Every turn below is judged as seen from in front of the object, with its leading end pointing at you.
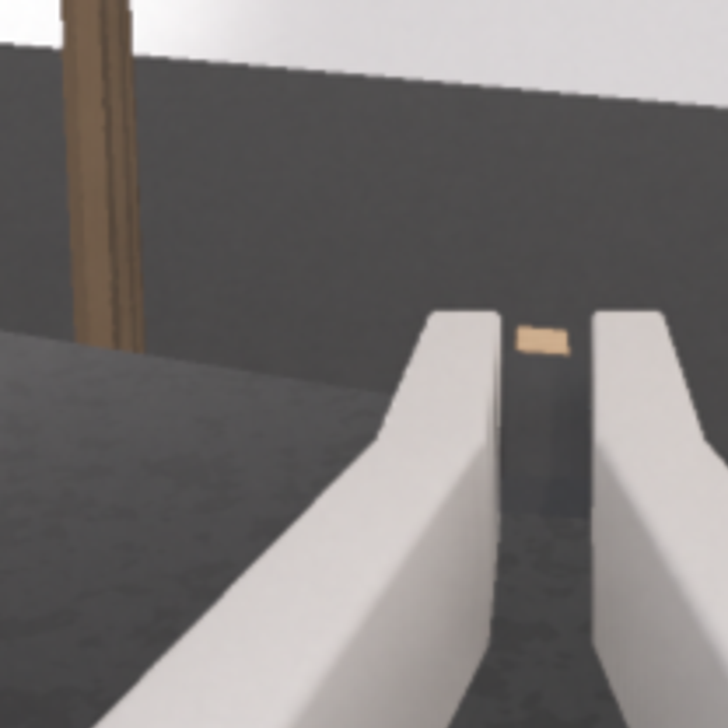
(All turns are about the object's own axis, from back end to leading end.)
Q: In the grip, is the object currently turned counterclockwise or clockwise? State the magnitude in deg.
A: Counterclockwise, 6 degrees
